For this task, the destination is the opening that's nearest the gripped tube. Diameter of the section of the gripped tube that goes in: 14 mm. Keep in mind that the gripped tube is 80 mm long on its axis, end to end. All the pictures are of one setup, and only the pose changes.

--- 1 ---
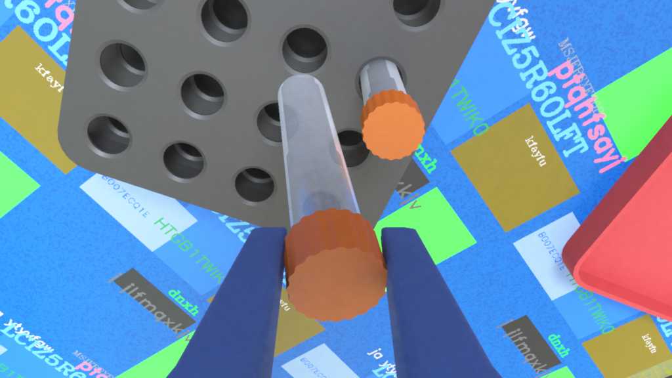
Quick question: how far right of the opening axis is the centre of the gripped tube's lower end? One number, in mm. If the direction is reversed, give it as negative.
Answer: +1

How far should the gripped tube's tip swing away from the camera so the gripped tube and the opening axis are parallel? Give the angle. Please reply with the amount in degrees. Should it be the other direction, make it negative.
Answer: +3

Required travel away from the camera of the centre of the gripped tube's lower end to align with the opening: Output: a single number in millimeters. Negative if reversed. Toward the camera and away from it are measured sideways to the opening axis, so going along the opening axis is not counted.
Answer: -5

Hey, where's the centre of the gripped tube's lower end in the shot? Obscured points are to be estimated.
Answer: [301, 95]

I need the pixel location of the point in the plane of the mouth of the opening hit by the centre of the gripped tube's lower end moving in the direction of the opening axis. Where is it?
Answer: [306, 66]

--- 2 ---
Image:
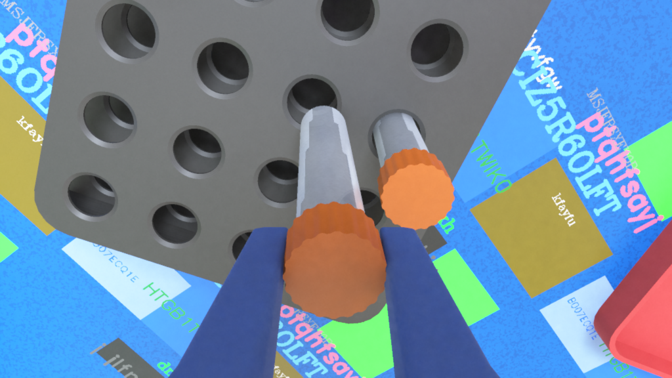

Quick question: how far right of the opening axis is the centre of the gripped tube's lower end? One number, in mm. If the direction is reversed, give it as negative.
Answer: +4

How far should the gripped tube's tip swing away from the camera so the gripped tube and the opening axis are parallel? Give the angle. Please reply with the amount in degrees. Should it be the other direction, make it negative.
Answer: 0

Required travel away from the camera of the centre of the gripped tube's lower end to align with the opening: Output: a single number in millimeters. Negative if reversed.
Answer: -6

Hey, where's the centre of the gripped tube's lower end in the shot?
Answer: [323, 126]

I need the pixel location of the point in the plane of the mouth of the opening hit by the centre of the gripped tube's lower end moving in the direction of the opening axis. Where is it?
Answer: [323, 124]

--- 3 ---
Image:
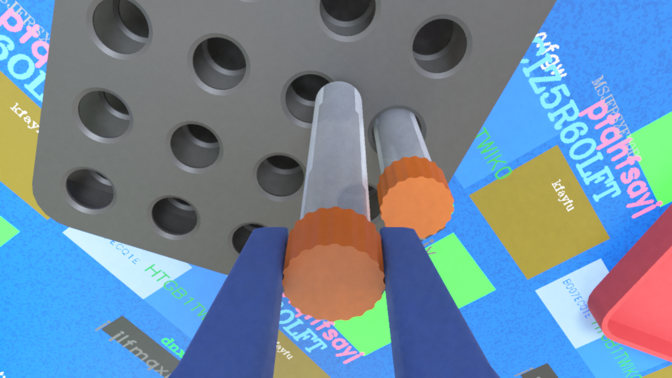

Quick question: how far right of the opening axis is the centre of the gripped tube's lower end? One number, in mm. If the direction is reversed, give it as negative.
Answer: +8

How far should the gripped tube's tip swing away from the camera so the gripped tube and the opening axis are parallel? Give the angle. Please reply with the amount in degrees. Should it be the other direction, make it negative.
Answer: +2

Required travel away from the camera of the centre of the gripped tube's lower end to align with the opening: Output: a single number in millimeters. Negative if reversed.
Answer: 0

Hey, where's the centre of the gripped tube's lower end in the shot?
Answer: [338, 102]

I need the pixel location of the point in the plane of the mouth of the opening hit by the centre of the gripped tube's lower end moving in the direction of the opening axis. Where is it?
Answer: [338, 101]

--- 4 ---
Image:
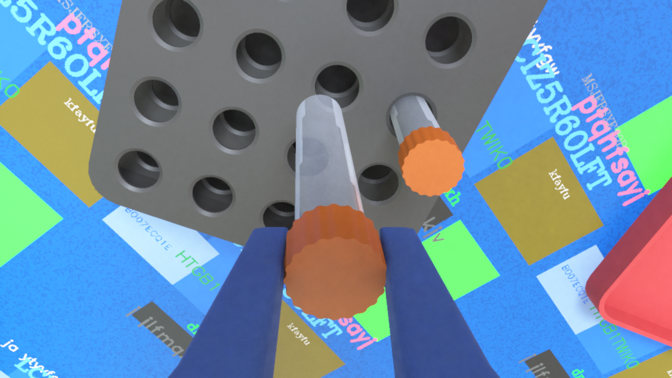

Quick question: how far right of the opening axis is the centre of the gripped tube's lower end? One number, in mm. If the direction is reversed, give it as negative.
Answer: -6

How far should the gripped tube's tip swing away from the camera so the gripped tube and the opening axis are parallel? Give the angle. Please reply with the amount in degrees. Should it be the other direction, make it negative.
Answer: +2

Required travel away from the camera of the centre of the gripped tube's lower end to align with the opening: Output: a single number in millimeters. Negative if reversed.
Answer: -2

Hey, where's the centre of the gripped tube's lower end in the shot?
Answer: [319, 115]

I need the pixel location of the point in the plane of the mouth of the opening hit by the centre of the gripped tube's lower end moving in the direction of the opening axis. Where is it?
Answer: [321, 93]

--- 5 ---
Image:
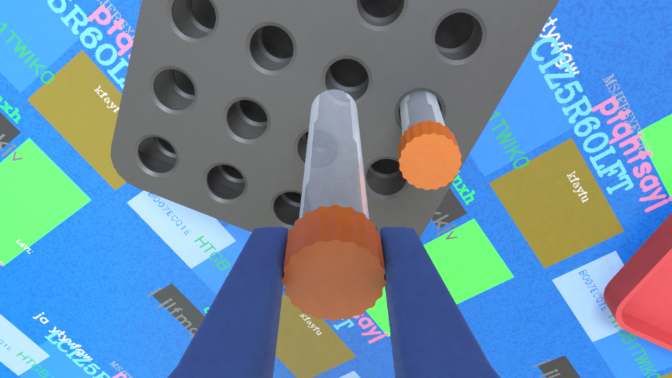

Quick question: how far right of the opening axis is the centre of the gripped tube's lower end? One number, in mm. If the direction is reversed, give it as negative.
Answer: -2

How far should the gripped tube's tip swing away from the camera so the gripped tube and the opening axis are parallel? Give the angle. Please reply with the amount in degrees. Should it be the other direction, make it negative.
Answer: +2

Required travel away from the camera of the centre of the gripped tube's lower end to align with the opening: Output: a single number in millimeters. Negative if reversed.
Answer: -2

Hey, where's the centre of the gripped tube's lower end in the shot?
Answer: [334, 110]

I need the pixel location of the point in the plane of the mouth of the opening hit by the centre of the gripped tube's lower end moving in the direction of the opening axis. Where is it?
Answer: [341, 84]

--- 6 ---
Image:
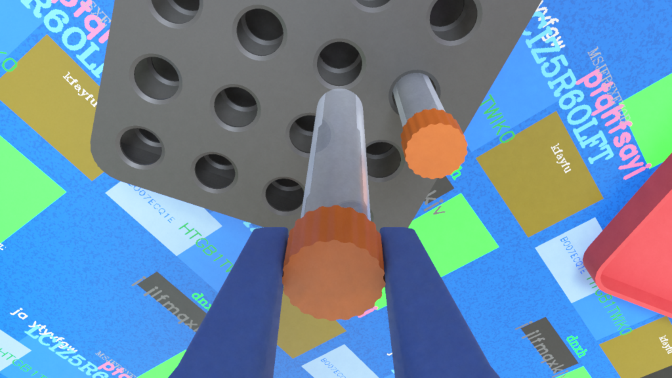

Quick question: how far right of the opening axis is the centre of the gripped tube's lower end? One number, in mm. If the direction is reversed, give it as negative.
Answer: 0

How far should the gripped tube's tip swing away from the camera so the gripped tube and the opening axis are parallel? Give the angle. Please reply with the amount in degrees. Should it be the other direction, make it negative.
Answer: -1

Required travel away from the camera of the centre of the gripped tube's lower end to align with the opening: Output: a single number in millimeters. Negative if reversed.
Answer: -5

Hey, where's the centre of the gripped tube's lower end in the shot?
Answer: [339, 109]

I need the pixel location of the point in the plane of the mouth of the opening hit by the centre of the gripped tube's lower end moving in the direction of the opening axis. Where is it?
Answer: [339, 80]

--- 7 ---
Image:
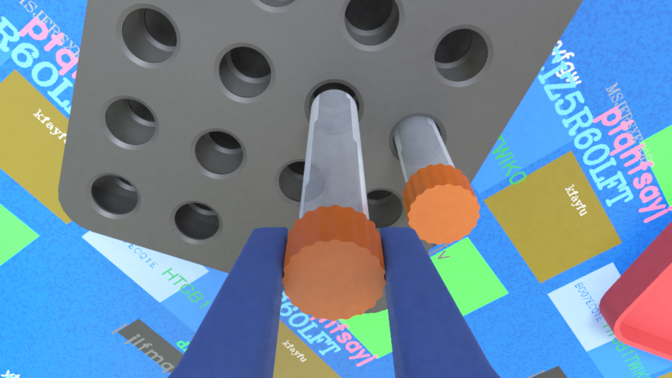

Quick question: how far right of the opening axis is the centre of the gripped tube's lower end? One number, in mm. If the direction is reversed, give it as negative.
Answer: 0

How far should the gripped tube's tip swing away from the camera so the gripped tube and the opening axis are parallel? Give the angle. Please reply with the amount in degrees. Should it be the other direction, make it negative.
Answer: 0

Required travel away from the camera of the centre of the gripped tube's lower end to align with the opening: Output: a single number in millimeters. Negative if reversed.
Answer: 0

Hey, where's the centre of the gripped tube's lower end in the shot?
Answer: [334, 110]

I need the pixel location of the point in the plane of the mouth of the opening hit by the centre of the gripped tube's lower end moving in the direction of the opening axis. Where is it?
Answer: [334, 108]

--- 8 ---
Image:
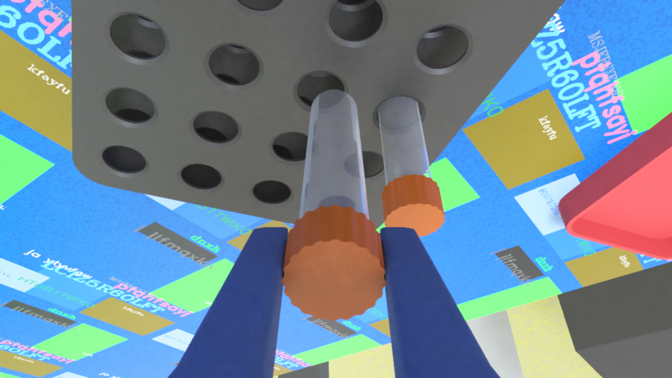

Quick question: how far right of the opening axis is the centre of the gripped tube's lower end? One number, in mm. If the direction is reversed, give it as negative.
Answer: +4

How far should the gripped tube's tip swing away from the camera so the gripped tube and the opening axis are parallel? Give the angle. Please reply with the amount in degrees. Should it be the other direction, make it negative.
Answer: -22

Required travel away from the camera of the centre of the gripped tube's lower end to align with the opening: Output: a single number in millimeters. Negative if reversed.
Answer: +4

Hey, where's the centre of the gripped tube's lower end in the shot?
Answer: [334, 110]

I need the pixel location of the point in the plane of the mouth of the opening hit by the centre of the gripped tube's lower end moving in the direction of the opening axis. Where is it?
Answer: [333, 82]
